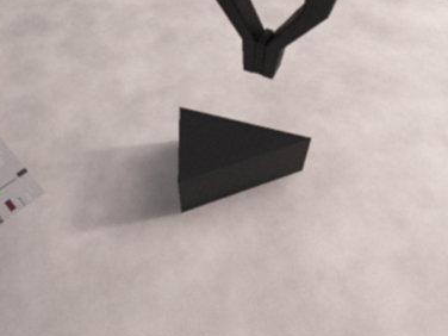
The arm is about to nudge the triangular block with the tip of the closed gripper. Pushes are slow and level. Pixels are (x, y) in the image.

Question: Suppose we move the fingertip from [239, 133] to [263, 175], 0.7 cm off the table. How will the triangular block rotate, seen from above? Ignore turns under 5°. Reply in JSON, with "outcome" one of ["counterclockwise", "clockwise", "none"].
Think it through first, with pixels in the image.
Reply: In the image, it goes mostly down.
The center of mass is at [222, 157]. Projected to the push's height, it's at [222, 167].
The push's line passes right of the center of mass.
Pushing down, right of the center of mass, turns it clockwise.
Answer: {"outcome": "clockwise"}
